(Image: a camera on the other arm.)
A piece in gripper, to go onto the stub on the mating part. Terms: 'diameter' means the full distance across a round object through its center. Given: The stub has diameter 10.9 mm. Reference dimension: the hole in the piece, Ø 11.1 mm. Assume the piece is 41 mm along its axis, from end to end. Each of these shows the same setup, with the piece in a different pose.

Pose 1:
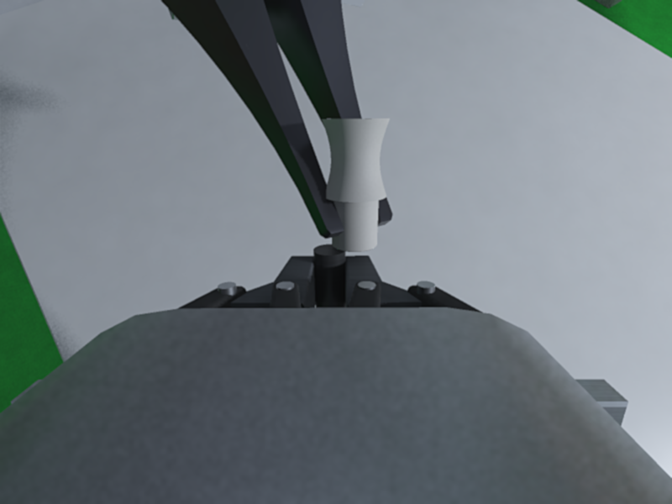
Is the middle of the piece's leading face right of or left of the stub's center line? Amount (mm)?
9 mm right

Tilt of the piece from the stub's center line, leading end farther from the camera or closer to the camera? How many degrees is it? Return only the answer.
0°

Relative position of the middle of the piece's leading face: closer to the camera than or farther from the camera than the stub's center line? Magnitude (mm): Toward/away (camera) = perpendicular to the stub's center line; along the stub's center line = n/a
5 mm farther

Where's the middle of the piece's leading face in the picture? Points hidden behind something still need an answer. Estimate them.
[354, 244]

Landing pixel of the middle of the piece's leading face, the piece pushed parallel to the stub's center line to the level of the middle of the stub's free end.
[354, 244]

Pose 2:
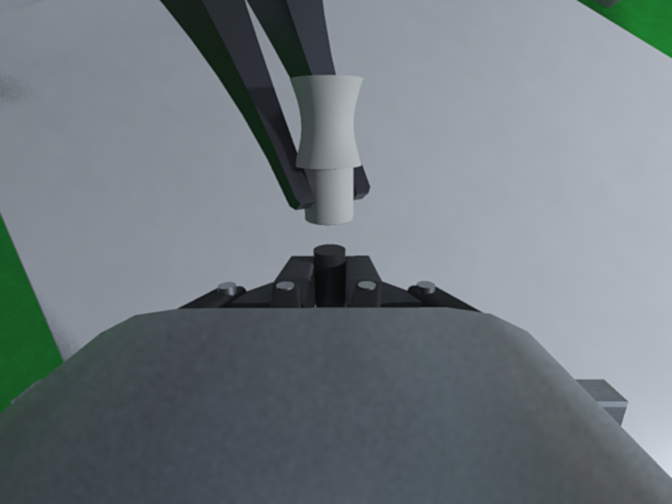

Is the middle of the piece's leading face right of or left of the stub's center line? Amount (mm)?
0 mm

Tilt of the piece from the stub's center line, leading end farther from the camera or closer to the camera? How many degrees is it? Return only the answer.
0°

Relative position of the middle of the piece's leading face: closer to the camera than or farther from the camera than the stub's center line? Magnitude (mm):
0 mm

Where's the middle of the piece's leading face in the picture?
[328, 218]

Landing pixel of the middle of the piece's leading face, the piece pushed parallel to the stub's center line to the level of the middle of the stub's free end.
[329, 249]

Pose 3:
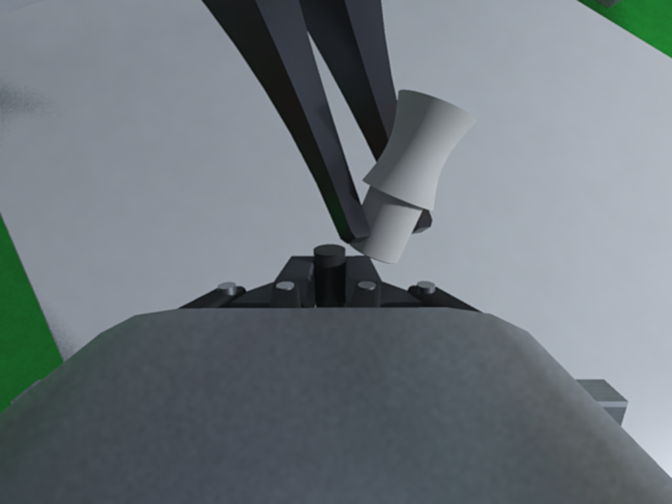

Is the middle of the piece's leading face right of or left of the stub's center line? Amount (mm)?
13 mm right

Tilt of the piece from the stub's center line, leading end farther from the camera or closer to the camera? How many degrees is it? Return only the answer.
4° closer

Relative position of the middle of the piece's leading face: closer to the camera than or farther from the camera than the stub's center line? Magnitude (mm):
17 mm closer

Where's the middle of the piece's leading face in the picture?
[372, 251]

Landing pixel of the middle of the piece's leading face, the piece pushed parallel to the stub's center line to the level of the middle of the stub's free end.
[371, 269]

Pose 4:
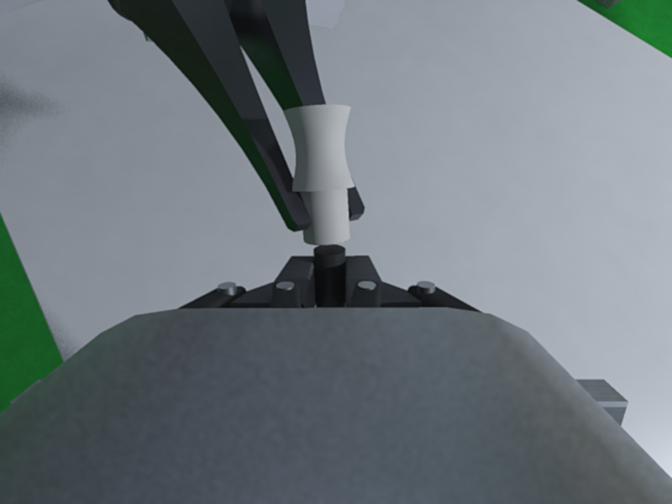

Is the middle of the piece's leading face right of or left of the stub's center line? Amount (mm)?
1 mm left

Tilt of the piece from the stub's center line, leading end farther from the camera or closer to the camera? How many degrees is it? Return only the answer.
6° closer

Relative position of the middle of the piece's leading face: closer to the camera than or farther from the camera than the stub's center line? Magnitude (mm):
1 mm farther

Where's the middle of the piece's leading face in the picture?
[326, 239]

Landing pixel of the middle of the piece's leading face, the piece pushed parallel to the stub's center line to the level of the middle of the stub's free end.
[326, 248]

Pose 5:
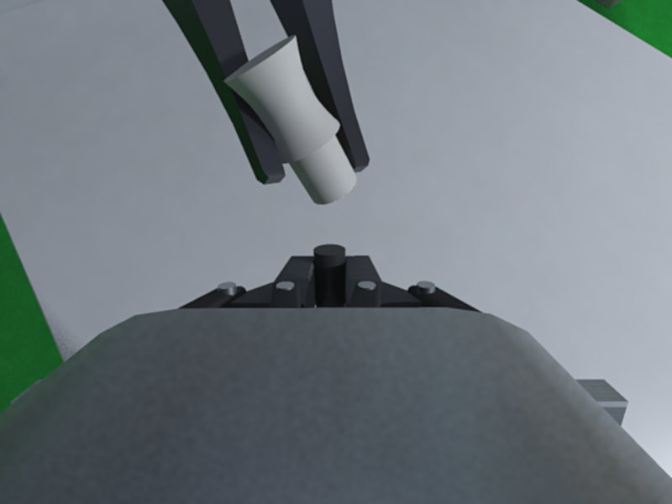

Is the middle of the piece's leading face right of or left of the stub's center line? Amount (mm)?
2 mm right

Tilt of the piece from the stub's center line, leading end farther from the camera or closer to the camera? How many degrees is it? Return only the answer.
19° farther

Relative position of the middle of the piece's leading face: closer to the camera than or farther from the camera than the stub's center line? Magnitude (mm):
1 mm closer

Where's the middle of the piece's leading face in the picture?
[334, 188]

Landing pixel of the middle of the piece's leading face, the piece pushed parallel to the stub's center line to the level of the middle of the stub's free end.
[335, 249]

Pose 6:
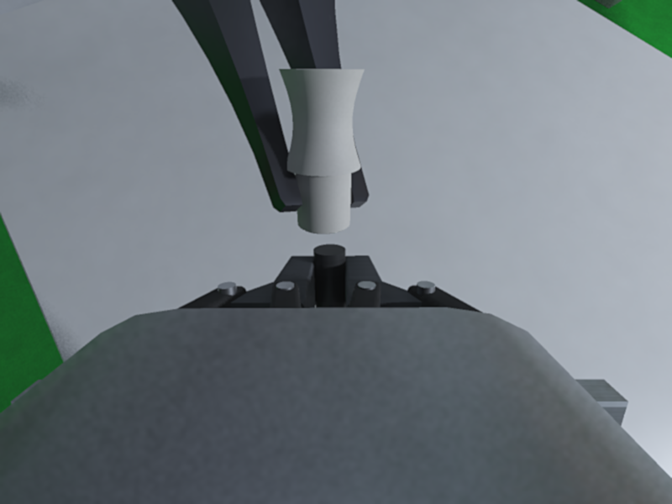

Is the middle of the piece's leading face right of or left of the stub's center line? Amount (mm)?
2 mm left

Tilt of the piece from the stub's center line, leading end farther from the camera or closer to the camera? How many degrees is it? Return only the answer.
7° farther

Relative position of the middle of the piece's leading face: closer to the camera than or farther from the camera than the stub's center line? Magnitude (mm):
9 mm closer

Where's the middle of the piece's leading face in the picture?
[323, 223]

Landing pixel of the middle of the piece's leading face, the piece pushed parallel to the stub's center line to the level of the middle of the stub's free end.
[324, 260]

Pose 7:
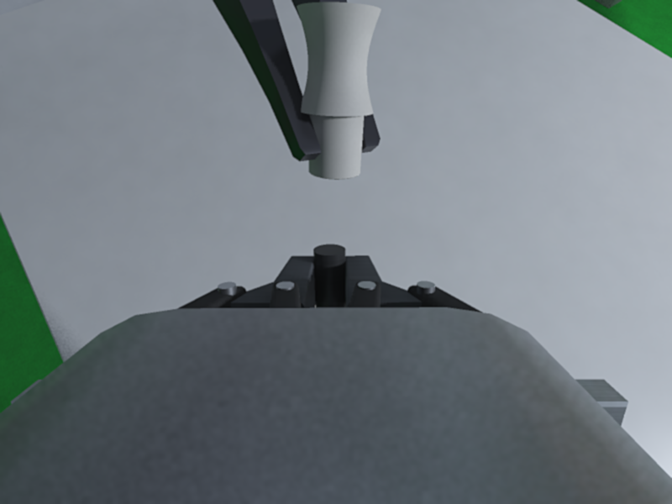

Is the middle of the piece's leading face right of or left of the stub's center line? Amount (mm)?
2 mm right

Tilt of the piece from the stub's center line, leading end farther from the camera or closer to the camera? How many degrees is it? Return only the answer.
7° farther

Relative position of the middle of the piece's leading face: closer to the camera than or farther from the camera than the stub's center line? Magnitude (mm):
3 mm closer

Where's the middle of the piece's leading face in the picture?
[334, 172]

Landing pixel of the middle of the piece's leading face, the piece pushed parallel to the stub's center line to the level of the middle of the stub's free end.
[335, 252]

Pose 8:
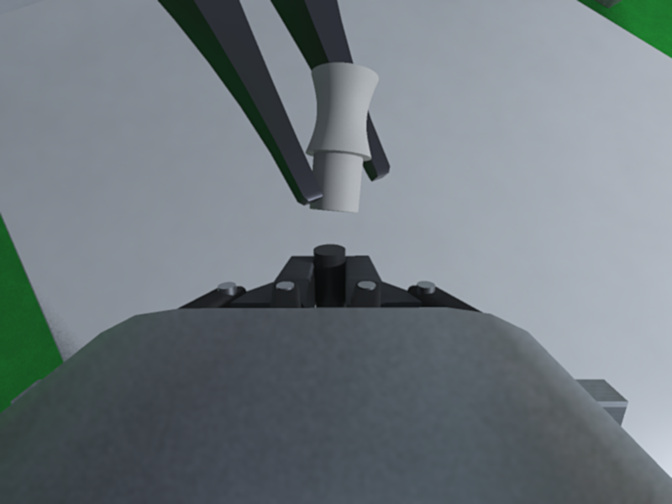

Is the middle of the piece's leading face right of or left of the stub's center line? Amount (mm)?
2 mm right

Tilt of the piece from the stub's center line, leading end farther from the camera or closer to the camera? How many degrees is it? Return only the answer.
14° closer

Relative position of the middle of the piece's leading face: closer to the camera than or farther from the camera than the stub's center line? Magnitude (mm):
1 mm closer

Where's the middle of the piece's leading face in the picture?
[333, 211]

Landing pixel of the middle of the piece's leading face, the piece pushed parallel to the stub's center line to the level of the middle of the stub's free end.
[334, 250]
